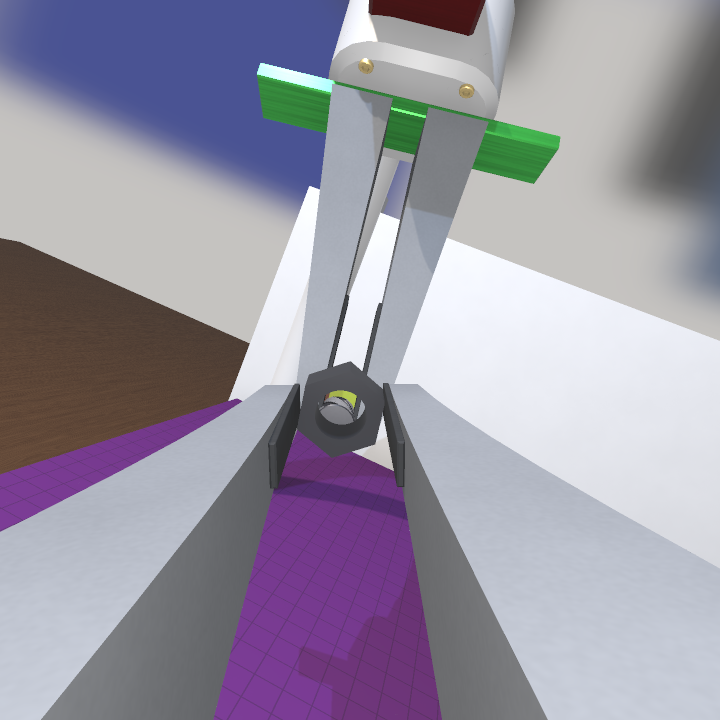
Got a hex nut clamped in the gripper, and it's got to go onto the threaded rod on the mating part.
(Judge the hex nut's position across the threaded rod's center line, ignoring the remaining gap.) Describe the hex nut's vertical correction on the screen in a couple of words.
Move it down
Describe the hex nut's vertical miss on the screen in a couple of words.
Too far up
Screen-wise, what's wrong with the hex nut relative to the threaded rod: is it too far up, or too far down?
It's too far up on the screen.
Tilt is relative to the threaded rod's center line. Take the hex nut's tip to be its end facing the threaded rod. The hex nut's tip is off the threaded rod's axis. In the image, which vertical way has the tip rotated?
Up
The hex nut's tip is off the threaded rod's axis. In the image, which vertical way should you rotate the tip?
Down
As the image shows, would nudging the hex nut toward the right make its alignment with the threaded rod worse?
Yes
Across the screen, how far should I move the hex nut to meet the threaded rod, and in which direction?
2 mm to the left
